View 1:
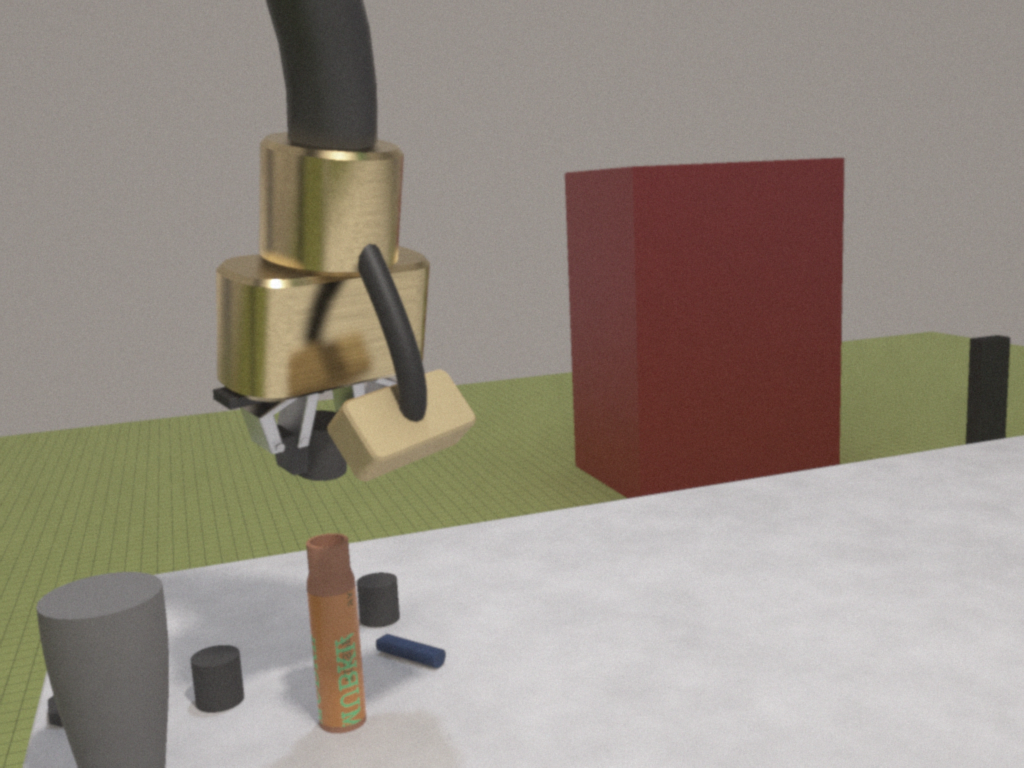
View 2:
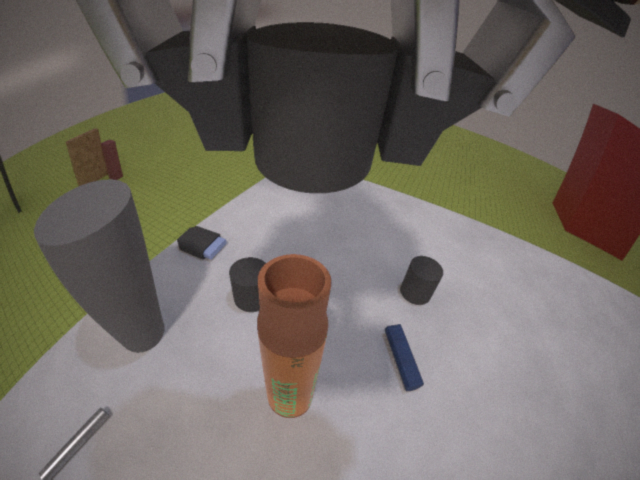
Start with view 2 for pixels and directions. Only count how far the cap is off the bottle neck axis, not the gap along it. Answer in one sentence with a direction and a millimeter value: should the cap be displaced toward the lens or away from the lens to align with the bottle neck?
It should be displaced 4.0 mm toward the lens.

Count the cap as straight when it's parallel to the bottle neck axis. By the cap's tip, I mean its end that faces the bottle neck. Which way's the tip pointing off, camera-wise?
Away from the camera.

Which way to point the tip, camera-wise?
Toward the camera.

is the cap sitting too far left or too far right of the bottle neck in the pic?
too far right
